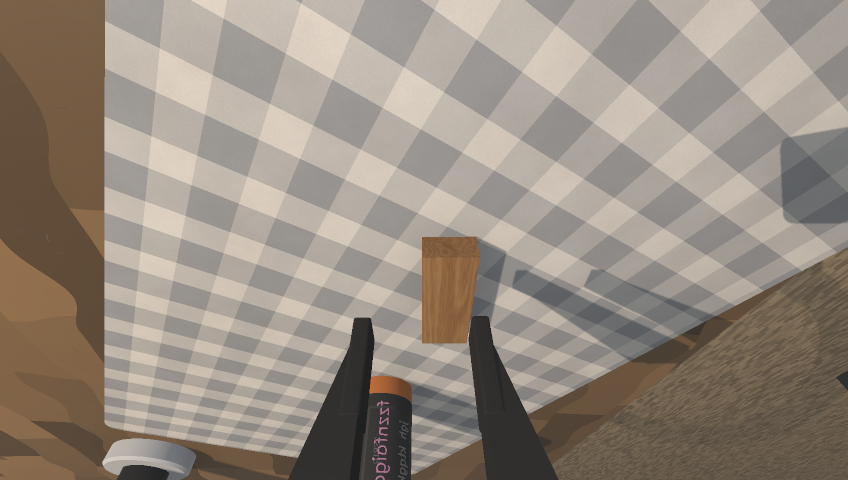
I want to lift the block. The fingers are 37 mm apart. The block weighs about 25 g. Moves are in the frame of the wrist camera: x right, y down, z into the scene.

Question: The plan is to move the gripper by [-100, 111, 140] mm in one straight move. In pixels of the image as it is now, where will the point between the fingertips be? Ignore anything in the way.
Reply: [293, 426]

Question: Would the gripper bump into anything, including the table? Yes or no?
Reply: No
